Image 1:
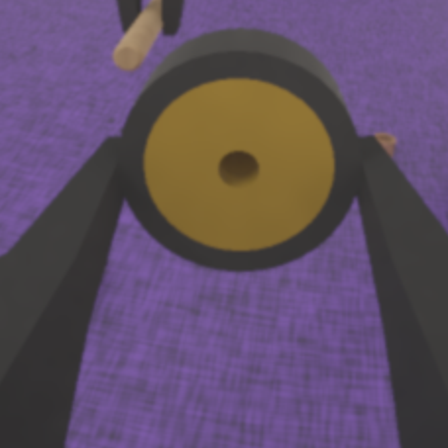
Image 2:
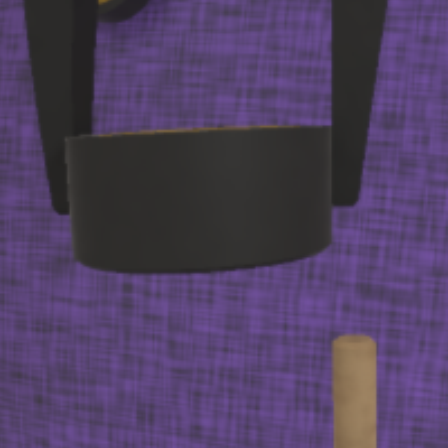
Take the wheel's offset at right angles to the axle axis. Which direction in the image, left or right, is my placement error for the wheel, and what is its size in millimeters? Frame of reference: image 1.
Right, 25.6 mm
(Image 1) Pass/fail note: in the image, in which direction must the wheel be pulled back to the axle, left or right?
Left
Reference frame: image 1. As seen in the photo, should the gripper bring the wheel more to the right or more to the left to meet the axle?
It should bring it more to the left.
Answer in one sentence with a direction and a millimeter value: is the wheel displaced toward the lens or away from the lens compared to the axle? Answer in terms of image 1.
It is displaced 2.6 mm away from the lens.
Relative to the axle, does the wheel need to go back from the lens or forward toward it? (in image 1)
Forward toward the lens, 2.6 mm.
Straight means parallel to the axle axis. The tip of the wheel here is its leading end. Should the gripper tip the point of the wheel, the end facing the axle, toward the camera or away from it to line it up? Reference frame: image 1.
Toward the camera
